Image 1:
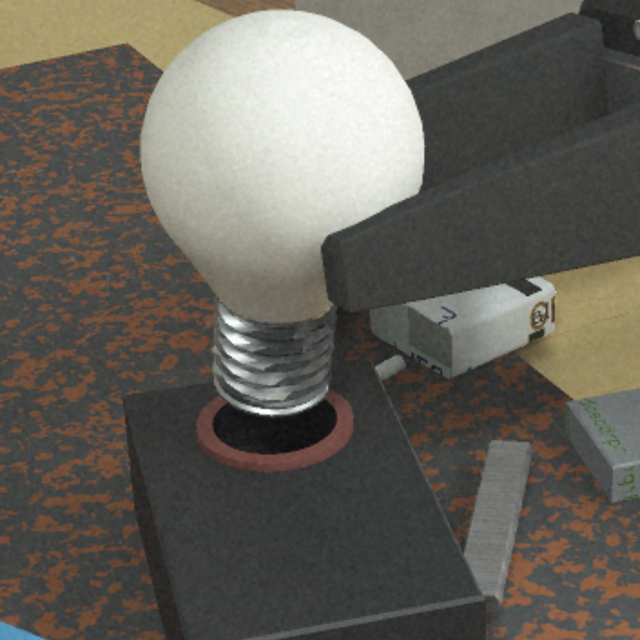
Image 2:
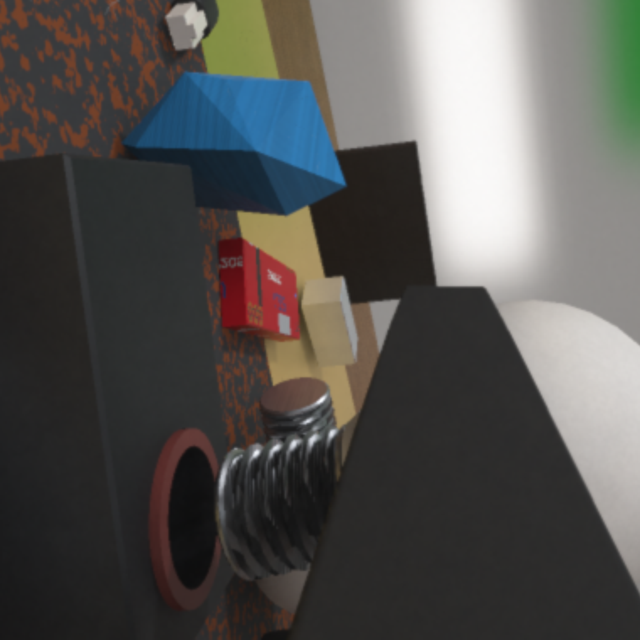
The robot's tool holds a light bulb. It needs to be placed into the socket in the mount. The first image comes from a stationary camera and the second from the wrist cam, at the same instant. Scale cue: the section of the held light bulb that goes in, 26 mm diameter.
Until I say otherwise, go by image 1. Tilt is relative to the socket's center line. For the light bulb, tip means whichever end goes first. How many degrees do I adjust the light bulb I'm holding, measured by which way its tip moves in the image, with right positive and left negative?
5°

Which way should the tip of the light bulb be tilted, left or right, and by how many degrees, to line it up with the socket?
Right, 5 degrees

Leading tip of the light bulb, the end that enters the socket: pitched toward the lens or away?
Away

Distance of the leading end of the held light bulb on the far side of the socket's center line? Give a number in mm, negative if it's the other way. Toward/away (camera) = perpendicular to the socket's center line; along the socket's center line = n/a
0
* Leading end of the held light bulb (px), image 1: (271, 382)
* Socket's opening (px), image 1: (275, 420)
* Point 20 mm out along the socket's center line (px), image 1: (270, 341)
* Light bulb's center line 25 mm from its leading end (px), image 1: (276, 289)
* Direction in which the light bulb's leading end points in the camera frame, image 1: [-0.13, 0.80, 0.58]
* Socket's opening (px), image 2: (194, 515)
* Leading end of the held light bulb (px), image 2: (241, 513)
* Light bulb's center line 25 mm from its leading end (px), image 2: (359, 487)
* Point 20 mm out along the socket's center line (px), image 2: (292, 507)
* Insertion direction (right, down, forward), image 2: [-0.99, 0.11, 0.08]
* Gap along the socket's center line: 9 mm
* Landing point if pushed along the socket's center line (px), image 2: (195, 517)
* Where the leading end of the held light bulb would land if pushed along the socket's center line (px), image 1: (274, 419)

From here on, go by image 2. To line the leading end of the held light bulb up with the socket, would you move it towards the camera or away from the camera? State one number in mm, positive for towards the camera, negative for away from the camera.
0
